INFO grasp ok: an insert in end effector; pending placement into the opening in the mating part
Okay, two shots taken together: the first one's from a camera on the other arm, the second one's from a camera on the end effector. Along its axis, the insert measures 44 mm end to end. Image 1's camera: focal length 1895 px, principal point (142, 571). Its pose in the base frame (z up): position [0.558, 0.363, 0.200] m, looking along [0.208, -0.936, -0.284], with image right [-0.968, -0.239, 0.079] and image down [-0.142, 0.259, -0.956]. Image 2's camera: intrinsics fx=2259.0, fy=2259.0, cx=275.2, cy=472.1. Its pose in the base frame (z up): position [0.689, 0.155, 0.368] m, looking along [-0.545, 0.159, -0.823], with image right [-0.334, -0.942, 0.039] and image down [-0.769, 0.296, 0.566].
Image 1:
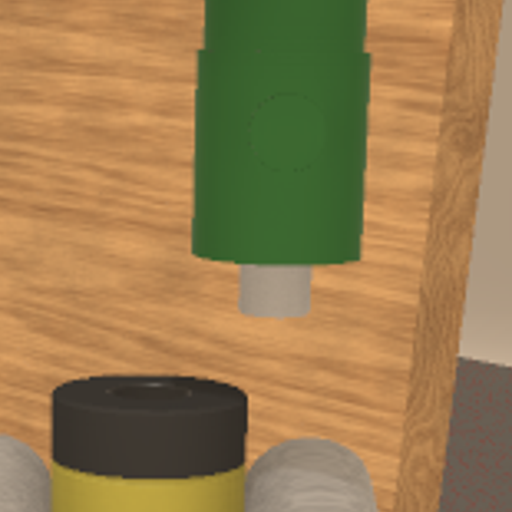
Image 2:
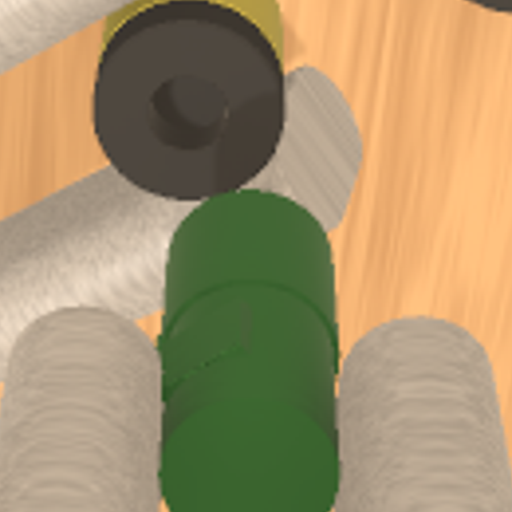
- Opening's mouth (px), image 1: (149, 391)
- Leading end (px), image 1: (274, 312)
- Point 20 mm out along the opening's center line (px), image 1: (154, 180)
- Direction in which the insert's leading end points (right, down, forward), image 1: [-0.02, 0.96, 0.28]
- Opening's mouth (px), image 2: (188, 114)
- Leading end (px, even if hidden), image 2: (250, 241)
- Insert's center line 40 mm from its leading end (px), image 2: (249, 453)
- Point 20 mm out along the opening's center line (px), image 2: (182, 199)
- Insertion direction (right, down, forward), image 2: [-0.01, -0.52, 0.85]
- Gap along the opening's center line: 7.9 mm
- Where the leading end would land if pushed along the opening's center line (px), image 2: (250, 206)
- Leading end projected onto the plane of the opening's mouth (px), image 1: (270, 394)
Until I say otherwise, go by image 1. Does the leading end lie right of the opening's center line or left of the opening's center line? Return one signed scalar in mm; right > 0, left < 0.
+11.6
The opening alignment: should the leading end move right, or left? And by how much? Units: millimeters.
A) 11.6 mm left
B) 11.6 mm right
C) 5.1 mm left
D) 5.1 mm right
A
